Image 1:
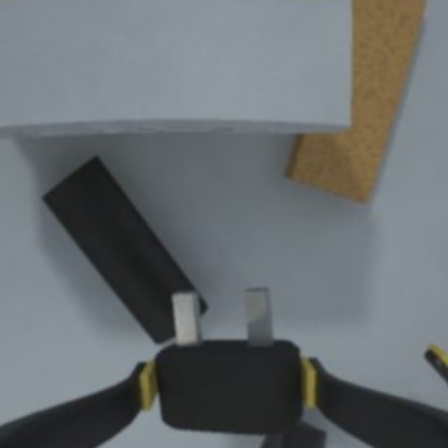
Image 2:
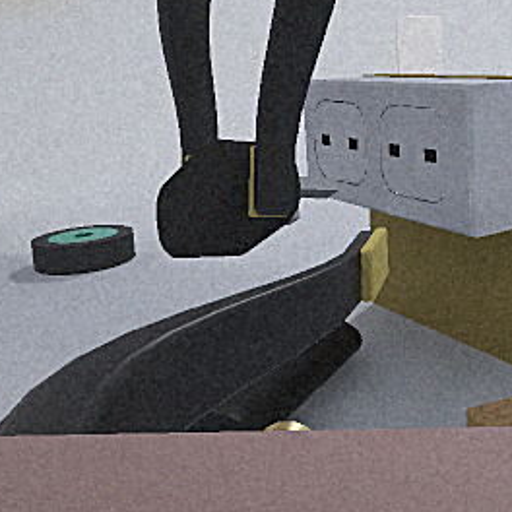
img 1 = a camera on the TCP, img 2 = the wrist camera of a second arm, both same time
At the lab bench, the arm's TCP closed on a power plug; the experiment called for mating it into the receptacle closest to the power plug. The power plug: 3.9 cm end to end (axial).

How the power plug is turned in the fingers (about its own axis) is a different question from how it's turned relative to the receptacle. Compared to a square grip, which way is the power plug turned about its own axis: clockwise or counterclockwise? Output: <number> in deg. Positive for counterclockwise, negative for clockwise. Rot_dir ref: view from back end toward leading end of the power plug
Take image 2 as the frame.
22

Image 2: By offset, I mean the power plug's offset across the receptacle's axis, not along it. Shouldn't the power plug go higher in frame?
Yes

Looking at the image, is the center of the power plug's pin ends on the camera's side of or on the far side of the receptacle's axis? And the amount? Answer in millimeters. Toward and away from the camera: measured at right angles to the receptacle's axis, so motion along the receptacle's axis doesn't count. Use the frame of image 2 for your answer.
camera's side, 8.5 mm

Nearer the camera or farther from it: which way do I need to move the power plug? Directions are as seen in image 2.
Farther from it.

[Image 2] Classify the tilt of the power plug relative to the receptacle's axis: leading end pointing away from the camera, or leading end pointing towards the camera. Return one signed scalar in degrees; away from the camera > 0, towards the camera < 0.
6

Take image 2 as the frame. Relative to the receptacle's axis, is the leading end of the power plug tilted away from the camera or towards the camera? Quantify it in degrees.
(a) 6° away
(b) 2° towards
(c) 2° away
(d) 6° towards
a

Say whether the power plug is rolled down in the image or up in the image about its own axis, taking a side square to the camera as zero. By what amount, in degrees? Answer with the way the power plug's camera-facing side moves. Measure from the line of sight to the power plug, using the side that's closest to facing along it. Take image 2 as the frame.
up, 23°

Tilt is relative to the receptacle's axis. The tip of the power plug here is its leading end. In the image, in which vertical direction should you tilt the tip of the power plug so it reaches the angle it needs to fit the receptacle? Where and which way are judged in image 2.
Up

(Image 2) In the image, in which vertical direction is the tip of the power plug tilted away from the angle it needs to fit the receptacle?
Down

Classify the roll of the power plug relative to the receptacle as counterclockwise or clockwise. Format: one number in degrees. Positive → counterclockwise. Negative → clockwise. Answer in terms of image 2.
30

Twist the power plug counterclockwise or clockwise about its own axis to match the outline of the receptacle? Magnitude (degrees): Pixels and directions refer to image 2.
clockwise, 30°
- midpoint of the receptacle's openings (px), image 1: (185, 129)
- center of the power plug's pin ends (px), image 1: (219, 290)
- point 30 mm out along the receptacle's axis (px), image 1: (185, 247)
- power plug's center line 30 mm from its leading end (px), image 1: (229, 391)
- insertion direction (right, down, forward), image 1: [0.01, -0.95, -0.32]
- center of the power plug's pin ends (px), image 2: (313, 202)
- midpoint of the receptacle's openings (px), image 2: (411, 152)
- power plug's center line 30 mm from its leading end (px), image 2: (219, 200)
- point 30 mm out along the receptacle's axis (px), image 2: (336, 162)
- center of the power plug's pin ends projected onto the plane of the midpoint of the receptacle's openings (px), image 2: (430, 182)
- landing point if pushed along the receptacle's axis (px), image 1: (221, 130)
